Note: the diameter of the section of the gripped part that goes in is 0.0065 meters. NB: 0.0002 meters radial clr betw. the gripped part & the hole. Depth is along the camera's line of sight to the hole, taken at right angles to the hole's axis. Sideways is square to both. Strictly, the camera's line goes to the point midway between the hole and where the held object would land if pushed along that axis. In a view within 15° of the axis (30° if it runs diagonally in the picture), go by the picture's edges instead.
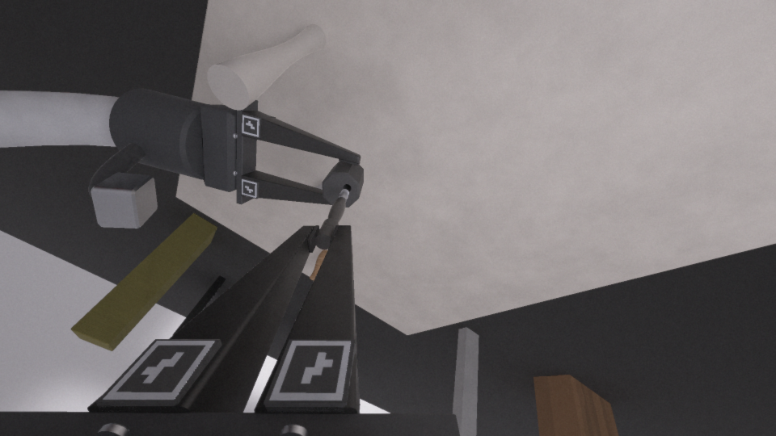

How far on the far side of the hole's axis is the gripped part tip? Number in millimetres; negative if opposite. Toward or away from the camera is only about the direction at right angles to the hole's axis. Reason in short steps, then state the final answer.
Tip at (345,192), hole at (347,188)
Gap along the axis ≈ 11.7 mm
Pushed straight in, it lands at (347,188)
Its miss has a component of 0.0 px nearer to the camera
Scale that way ≈ 1.14 px/mm
Offset = 0.0 / 1.14 = 0.0 mm
So: 0.0
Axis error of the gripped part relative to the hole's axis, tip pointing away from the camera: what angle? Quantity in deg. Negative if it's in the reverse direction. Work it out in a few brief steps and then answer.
If it were straight, the gripped part would be seen about 21° from end-on
It's seen about 21° from end-on
Its rear end leans 21 - 21 = 0°
So: 0
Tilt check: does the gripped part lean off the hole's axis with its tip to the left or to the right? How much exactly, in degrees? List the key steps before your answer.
Tip at (345,192)
50 mm back along its center line: (333,219)
If it were straight, that would be at (333,219)
The difference has a component of 0.0 px to the right
At about 1.64 px/mm, that's 0.0 / 1.64 = 0.0 mm
Its rear end leans asin(0.0 / 50) = 0° that way
So: 0°
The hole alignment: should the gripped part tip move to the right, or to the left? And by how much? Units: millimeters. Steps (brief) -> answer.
Tip at (345,192), hole at (347,188)
Gap along the axis ≈ 11.7 mm
Pushed straight in, it lands at (347,188)
Its miss has a component of 0.0 px to the left
Scale that way ≈ 1.24 px/mm
Offset = 0.0 / 1.24 = 0.0 mm
So: 0.0 mm
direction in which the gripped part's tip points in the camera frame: [0.01, -0.43, 0.90]
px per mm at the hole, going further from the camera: 1.1
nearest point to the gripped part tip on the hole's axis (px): (345,192)
